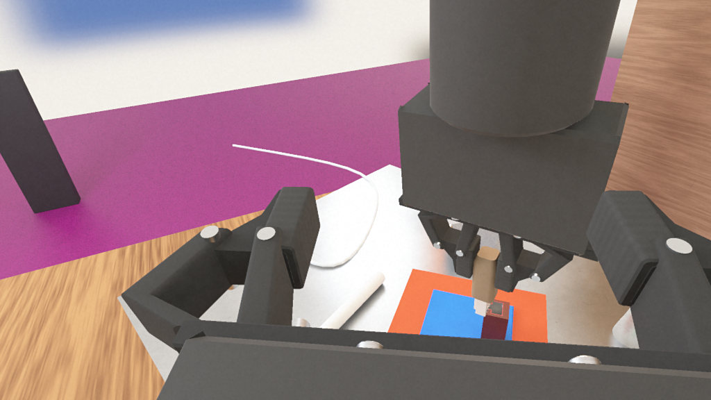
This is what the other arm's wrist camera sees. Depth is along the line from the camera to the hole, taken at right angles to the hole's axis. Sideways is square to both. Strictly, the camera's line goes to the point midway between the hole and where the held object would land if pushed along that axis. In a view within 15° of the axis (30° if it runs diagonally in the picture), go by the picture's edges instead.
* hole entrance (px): (497, 308)
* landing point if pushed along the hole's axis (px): (482, 313)
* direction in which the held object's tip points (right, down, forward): [0.10, 0.85, 0.52]
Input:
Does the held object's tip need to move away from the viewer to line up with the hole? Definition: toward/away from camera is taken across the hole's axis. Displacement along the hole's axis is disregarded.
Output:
yes
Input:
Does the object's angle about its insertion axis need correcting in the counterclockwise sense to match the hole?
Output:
Yes.
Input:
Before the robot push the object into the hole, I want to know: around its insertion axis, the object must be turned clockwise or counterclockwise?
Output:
Counterclockwise
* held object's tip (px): (482, 309)
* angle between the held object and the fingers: 5.0°
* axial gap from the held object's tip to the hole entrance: 4.3 mm
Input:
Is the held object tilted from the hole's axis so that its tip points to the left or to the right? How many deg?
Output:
1.4° right
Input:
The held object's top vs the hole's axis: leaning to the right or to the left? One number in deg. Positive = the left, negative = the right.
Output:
+1.4
